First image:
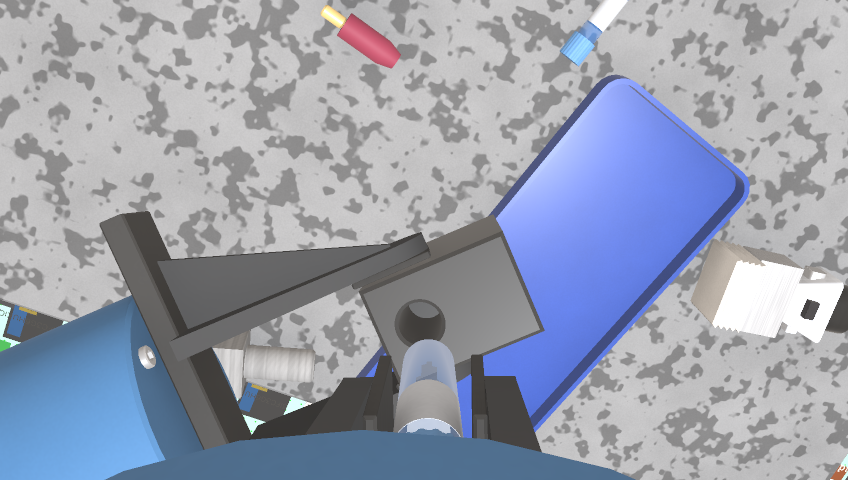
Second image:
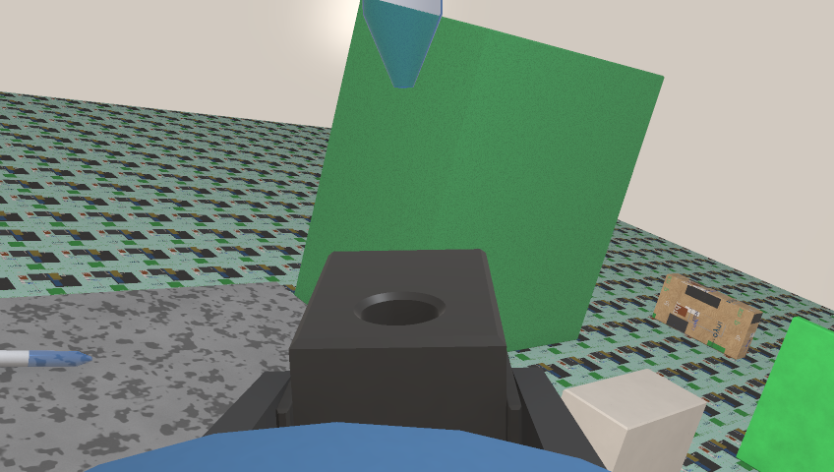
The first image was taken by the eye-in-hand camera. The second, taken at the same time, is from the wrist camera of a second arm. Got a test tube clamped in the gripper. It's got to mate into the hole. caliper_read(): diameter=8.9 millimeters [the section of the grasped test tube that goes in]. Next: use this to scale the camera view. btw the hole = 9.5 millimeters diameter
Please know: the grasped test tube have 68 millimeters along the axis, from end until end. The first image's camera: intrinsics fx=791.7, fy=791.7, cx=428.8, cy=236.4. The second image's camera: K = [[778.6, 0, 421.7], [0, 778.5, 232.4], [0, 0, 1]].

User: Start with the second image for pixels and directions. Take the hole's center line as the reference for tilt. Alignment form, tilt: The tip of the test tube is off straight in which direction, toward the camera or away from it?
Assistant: The tip is off straight by 2° toward the camera.
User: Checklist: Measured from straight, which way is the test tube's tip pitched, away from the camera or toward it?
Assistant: The tip is pitched 2° toward the camera.
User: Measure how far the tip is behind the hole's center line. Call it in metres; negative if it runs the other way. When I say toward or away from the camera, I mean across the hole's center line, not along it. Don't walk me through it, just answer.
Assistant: 0.003
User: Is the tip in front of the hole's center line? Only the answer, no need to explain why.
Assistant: no
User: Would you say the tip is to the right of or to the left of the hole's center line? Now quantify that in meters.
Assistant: 0.001 m right
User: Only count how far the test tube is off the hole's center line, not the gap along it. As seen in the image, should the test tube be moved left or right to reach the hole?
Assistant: Left
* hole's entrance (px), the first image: (420, 324)
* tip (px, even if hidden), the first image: (428, 353)
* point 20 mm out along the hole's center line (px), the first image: (414, 346)
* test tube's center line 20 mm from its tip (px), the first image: (428, 383)
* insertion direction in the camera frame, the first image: [0.04, -0.10, 0.99]
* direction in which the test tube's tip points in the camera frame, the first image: [0.00, -0.10, 1.00]
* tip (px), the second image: (403, 87)
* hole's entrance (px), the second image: (399, 307)
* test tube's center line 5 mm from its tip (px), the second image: (403, 42)
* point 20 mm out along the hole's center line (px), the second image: (394, 141)
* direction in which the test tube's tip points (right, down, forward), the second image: [0.01, 0.97, 0.24]
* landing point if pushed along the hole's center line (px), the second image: (409, 299)
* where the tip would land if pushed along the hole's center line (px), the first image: (433, 324)
